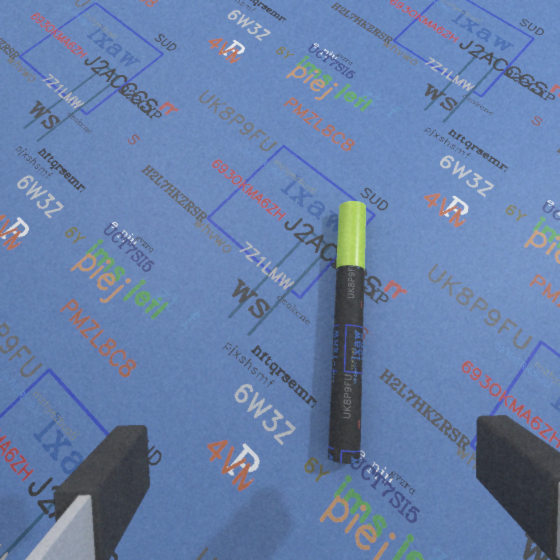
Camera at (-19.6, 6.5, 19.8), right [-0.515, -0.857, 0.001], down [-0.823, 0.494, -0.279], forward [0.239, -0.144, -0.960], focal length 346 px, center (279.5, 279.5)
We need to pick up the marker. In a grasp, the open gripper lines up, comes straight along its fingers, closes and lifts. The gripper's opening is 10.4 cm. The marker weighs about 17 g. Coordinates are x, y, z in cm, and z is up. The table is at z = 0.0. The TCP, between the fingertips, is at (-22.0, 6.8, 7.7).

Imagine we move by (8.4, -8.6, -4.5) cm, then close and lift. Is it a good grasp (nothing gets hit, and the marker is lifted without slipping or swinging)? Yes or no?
No

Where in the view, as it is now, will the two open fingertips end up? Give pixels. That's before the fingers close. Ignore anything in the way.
(259, 199) and (452, 195)

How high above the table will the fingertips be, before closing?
3.2 cm

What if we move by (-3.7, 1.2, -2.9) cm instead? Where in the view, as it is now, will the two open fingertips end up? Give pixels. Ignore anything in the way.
(189, 553) and (471, 545)

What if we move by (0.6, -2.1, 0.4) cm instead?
(196, 404) and (521, 396)

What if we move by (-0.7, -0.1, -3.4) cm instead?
(188, 452) and (442, 445)

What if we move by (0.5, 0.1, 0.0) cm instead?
(138, 443) and (461, 434)

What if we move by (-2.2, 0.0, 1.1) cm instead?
(169, 541) and (548, 530)
